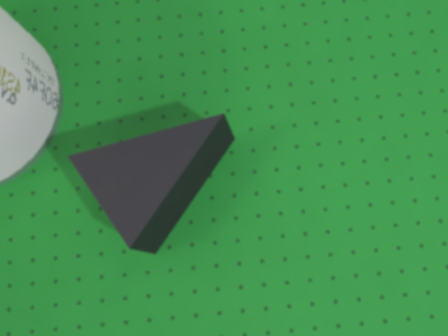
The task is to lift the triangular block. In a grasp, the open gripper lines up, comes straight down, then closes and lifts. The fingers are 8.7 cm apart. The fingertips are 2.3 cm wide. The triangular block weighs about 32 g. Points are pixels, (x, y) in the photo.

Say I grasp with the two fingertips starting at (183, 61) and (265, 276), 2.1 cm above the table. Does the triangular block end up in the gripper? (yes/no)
yes
